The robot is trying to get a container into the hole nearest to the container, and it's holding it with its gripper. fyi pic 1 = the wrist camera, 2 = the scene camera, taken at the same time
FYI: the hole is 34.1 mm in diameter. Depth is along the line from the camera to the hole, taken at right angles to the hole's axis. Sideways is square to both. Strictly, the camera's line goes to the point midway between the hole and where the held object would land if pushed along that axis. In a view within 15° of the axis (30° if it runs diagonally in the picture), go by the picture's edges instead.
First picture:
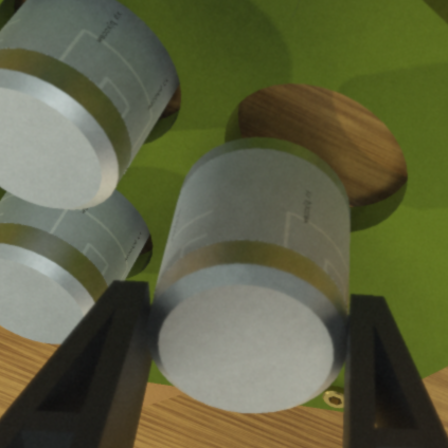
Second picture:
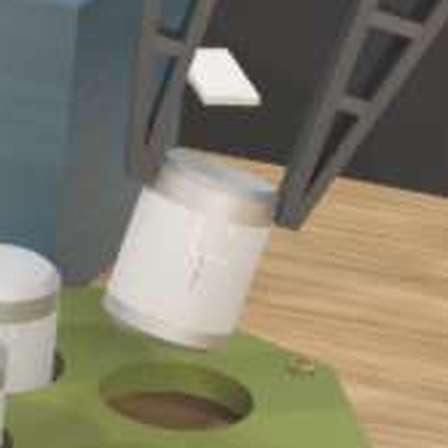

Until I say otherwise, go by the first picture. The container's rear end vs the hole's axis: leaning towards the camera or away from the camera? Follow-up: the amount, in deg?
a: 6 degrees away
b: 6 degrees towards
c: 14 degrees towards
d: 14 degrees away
c
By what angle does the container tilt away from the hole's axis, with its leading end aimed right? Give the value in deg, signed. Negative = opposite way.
-10
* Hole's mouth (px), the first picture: (315, 163)
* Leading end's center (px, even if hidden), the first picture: (266, 205)
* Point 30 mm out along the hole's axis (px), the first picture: (263, 283)
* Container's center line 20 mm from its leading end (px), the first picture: (256, 277)
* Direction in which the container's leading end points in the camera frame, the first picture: [-0.03, -0.66, 0.75]
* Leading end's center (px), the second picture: (161, 332)
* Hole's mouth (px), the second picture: (176, 395)
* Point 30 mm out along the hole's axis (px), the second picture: (191, 270)
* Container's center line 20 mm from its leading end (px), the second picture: (192, 247)
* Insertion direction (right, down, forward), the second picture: [-0.05, 0.90, 0.43]
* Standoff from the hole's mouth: 14.2 mm
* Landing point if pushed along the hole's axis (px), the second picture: (154, 390)
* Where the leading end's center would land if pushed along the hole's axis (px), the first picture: (290, 152)
